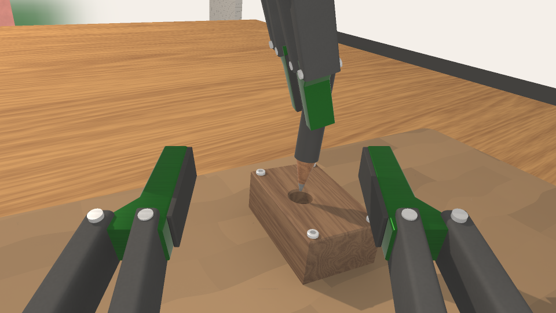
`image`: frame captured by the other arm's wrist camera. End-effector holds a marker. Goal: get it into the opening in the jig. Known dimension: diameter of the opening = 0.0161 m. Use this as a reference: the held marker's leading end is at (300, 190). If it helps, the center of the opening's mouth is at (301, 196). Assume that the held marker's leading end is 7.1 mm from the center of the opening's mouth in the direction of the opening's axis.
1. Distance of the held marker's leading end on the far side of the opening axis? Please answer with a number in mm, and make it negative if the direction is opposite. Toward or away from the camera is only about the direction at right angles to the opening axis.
-4.7
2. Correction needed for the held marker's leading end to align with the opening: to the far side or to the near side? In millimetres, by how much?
4.7 mm to the far side
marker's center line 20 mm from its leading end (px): (305, 163)
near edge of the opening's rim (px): (300, 202)
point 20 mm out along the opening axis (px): (304, 170)
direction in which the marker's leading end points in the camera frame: [-0.14, 0.90, 0.41]
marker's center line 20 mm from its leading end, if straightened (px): (303, 164)
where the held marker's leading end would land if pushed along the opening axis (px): (299, 199)
